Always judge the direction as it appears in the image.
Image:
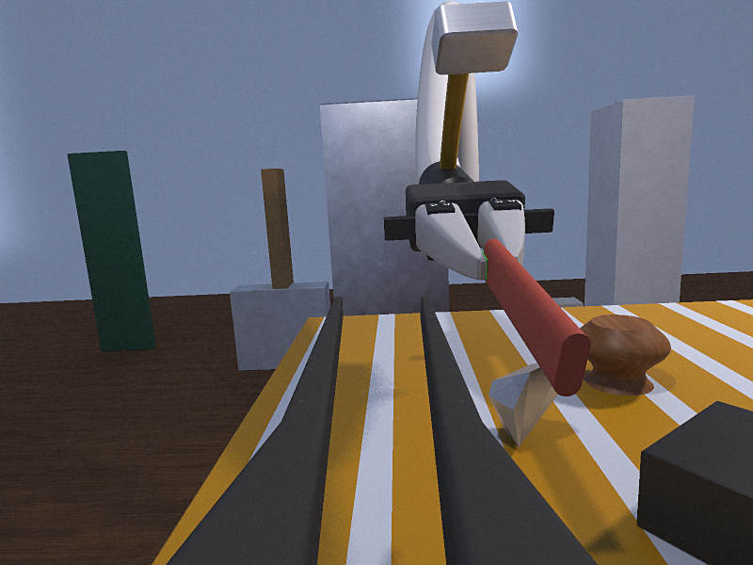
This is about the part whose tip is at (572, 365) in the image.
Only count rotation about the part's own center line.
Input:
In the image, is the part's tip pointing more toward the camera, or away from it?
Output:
toward

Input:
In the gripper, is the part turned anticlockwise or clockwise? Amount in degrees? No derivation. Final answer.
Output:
6° clockwise
